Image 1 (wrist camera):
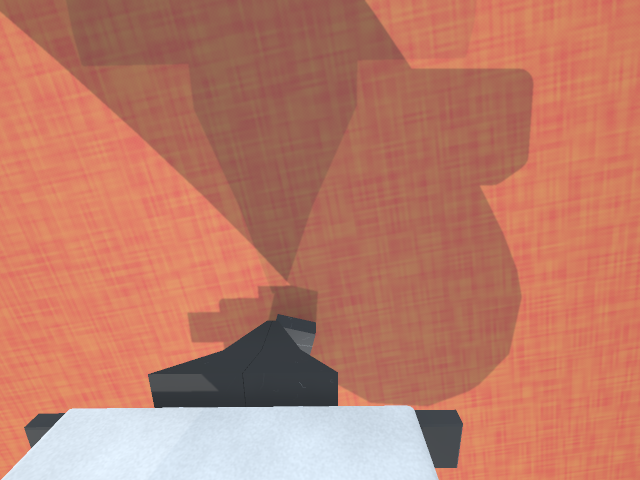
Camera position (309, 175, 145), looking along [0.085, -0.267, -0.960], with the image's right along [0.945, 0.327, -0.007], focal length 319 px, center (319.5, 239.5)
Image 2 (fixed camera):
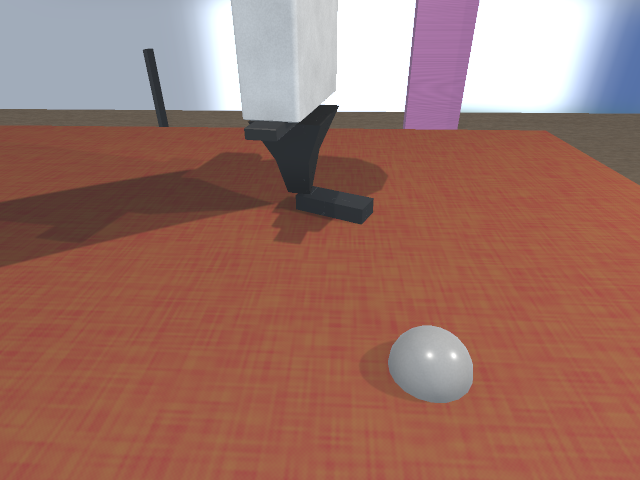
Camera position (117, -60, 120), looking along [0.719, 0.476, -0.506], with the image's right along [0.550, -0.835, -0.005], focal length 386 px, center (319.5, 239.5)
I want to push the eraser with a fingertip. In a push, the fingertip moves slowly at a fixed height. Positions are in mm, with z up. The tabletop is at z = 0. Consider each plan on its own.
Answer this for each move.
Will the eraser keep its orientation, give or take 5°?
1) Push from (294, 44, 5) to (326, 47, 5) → No
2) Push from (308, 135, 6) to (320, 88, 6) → Yes
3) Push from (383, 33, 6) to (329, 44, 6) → No
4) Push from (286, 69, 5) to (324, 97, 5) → No
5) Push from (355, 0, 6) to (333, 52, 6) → Yes
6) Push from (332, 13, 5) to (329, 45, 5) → Yes
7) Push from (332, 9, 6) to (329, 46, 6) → Yes
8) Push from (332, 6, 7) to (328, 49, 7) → Yes
